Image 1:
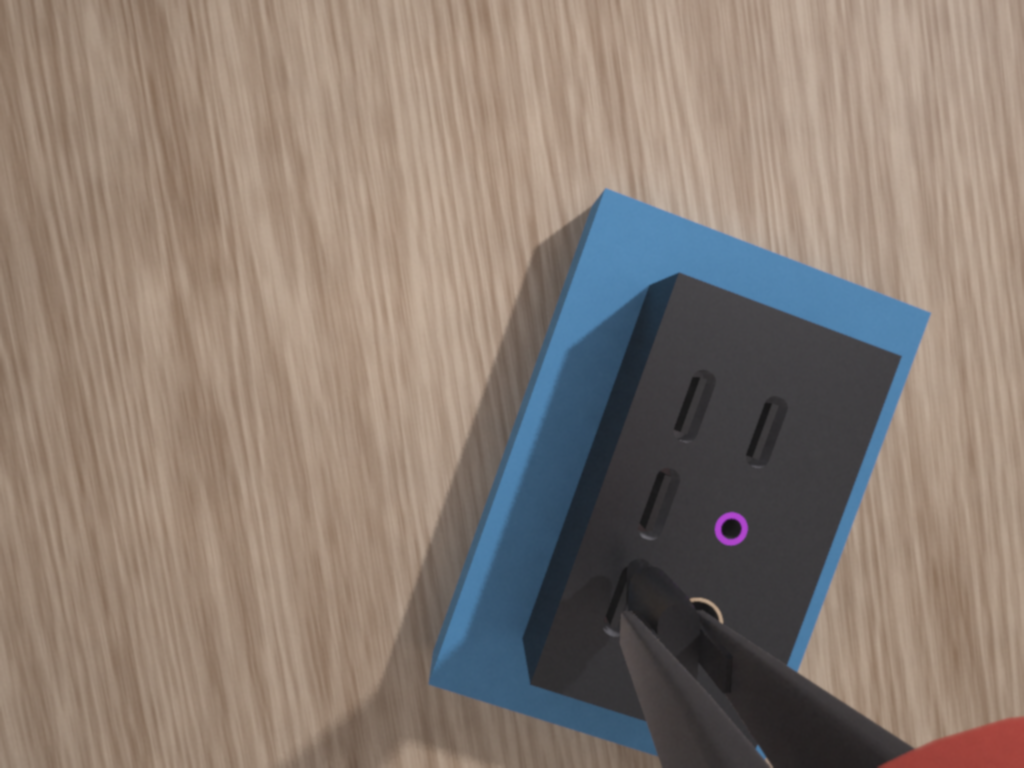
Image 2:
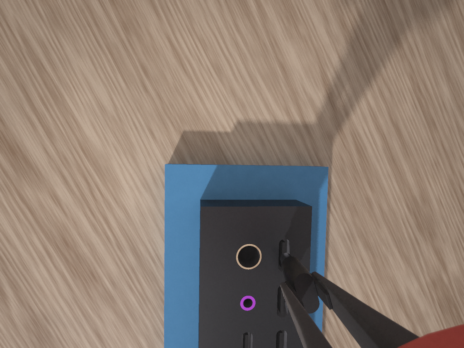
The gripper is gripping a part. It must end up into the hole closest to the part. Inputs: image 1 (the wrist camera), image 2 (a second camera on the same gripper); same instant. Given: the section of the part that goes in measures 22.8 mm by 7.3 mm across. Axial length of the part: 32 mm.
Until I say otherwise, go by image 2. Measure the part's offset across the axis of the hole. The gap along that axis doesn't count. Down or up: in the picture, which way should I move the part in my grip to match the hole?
up
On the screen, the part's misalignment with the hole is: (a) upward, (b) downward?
(b) downward
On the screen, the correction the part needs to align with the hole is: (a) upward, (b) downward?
(a) upward
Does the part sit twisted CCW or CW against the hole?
It sits twisted 18° CCW.
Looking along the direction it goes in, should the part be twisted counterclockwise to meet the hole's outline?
No.
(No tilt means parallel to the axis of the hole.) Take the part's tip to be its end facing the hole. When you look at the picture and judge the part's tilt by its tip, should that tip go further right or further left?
The tip should go further left.
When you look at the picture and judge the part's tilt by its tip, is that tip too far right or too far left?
The tip is too far right.
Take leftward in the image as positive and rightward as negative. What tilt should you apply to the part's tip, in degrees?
2°
